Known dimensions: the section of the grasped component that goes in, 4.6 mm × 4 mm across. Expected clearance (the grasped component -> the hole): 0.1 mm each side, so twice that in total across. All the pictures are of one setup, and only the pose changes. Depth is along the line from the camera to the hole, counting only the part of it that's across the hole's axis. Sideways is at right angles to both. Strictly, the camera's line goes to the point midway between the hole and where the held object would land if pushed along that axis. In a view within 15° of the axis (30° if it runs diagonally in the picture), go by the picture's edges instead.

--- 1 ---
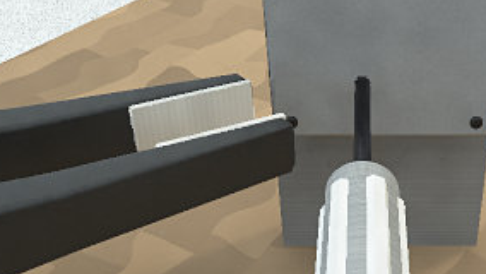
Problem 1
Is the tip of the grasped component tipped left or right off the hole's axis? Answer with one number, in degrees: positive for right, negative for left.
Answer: 0

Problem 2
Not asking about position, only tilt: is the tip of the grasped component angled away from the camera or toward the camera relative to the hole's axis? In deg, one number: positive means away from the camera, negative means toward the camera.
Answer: 0

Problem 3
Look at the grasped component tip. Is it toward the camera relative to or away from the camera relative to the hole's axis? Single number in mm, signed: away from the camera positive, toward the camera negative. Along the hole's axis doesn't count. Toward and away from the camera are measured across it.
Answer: 0.0
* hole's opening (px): [362, 83]
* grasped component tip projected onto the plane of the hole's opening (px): [362, 83]

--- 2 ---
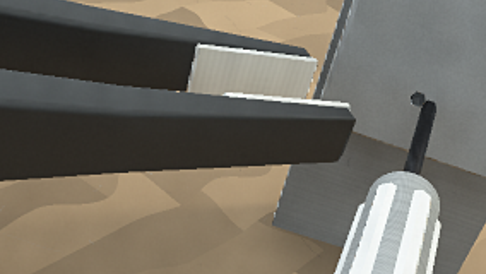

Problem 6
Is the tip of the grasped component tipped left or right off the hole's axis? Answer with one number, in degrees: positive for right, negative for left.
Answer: 7

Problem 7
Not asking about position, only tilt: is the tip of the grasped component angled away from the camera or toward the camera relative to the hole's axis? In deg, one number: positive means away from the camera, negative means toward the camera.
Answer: 3

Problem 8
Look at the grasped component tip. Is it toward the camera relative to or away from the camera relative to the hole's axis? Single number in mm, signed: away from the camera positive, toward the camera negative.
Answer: 1.3
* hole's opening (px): [418, 99]
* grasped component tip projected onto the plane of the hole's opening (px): [429, 103]

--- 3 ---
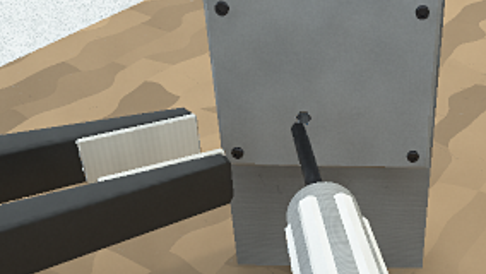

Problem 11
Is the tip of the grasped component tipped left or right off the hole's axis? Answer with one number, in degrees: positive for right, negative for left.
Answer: -9

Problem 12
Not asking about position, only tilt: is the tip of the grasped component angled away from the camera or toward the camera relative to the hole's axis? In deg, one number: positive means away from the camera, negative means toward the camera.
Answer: 9

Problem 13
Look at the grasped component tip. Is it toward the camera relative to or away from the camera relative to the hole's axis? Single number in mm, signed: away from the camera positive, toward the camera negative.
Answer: -0.9
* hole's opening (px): [303, 118]
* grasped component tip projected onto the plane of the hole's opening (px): [300, 114]

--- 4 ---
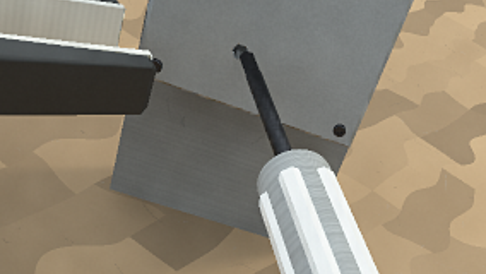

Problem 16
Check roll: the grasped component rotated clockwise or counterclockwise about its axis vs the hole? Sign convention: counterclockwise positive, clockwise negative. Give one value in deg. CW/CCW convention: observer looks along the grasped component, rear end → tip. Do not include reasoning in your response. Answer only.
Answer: 2

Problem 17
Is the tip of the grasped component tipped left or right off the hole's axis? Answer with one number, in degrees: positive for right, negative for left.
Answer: -18

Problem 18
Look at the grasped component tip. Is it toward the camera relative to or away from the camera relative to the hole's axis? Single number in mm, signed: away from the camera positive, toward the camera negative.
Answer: -1.6
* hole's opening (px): [240, 52]
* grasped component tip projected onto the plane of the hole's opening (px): [249, 50]

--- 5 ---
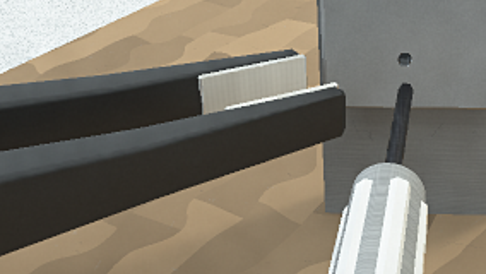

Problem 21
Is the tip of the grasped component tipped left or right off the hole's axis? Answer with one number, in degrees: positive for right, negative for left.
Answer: 5

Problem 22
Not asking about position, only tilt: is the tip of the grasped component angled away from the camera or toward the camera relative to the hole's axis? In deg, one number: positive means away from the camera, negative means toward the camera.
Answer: 1

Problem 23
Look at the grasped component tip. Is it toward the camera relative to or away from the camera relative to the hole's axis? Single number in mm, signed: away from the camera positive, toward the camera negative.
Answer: -3.6
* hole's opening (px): [404, 59]
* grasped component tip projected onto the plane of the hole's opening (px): [404, 48]

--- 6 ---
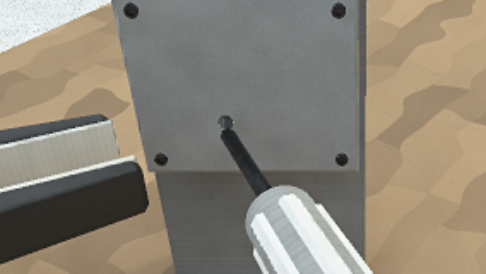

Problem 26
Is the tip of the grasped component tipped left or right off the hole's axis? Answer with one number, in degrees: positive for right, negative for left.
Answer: -17

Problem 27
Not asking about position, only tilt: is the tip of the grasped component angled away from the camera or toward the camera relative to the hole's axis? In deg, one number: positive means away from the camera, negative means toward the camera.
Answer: 14

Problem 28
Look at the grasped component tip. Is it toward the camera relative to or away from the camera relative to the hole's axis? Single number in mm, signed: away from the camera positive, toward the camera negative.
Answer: 0.0
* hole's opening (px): [225, 122]
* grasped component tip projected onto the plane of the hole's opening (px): [230, 123]

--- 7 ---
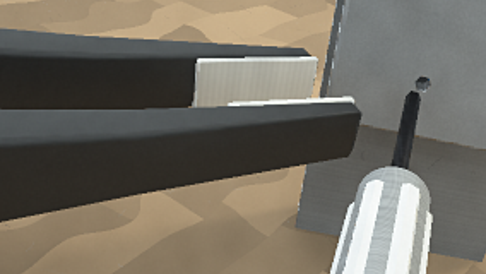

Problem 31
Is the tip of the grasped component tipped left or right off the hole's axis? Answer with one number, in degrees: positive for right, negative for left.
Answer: 6

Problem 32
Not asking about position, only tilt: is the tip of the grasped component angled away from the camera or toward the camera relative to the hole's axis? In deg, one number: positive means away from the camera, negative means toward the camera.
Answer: 2

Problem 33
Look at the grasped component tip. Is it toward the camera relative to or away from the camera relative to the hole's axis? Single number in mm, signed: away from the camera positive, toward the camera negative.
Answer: 2.1
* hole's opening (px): [422, 83]
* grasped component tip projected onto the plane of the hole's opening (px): [413, 91]

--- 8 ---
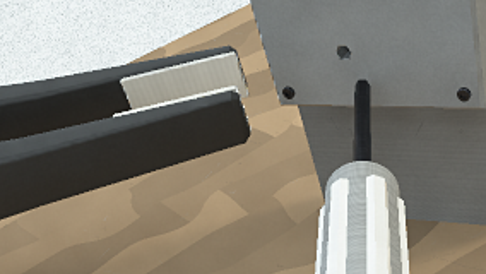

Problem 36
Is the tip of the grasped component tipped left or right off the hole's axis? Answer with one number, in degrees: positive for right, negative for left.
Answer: -14

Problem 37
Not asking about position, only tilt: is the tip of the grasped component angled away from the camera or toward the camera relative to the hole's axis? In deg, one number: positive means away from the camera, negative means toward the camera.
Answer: 17

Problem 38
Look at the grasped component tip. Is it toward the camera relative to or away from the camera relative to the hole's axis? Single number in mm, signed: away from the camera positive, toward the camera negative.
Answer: 3.6
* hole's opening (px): [343, 53]
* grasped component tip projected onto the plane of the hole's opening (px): [363, 83]
